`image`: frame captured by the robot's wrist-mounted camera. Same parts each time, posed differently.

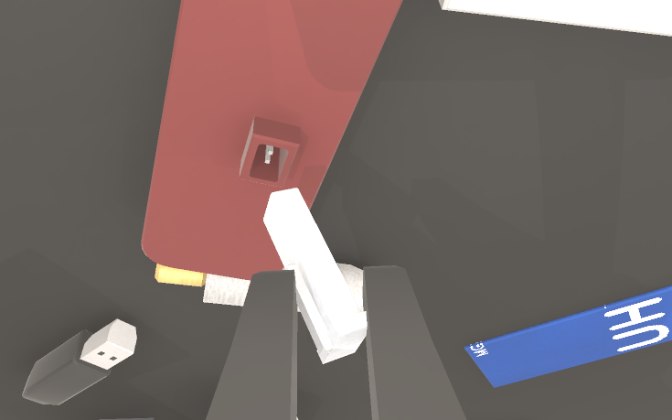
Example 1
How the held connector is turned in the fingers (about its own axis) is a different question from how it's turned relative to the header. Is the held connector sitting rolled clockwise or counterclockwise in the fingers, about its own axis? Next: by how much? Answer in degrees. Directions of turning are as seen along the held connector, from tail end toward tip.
17 deg clockwise
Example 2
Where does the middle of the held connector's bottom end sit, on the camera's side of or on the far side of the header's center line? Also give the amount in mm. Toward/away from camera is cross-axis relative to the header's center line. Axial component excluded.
0.8 mm to the far side
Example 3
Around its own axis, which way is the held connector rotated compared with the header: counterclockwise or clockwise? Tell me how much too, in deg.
5 deg counterclockwise
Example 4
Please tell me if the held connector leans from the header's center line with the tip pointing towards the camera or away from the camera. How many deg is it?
9 deg towards

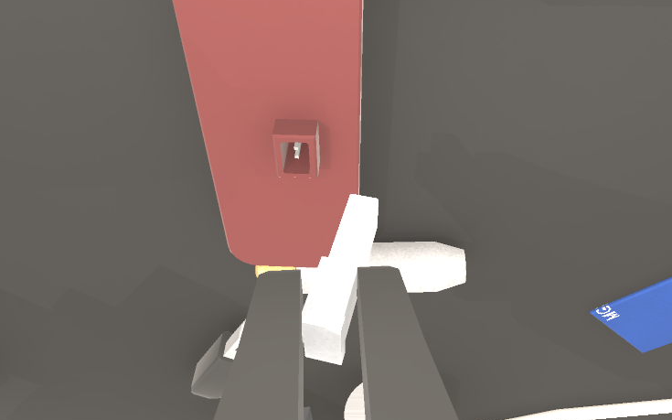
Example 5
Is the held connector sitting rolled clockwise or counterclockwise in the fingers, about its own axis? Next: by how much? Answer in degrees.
0 deg
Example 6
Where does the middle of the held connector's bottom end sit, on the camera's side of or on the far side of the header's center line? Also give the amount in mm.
2.9 mm to the camera's side
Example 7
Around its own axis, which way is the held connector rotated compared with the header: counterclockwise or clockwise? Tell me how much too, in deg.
0 deg
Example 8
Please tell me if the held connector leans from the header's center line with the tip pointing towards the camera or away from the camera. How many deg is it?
1 deg towards

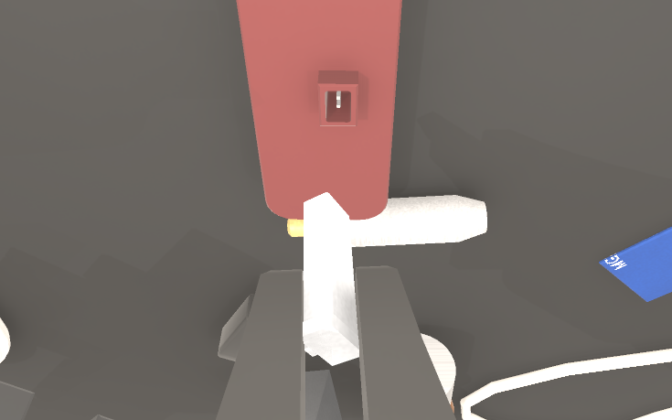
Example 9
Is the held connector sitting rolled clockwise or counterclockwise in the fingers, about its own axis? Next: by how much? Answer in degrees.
30 deg counterclockwise
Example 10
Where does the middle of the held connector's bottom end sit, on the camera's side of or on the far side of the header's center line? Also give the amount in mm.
0.1 mm to the camera's side
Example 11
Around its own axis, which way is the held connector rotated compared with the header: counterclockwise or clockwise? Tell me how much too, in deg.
30 deg counterclockwise
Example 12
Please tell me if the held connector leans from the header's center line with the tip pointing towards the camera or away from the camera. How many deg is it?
1 deg away

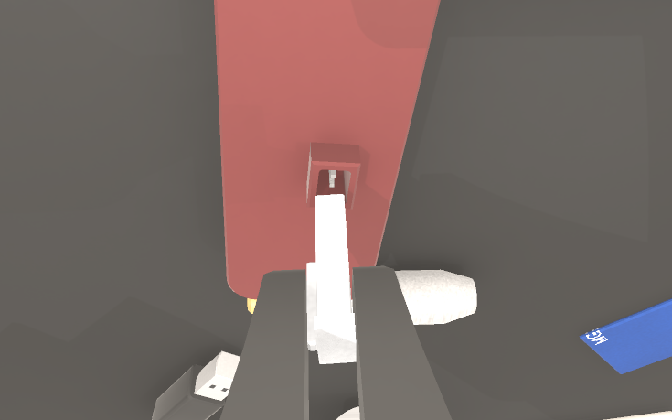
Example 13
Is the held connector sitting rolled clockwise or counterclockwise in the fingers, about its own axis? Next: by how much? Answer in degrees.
2 deg counterclockwise
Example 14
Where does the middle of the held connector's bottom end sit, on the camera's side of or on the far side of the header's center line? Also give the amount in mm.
3.1 mm to the far side
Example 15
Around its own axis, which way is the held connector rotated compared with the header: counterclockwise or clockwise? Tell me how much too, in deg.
9 deg counterclockwise
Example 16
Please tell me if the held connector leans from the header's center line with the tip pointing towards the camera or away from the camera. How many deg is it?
0 deg
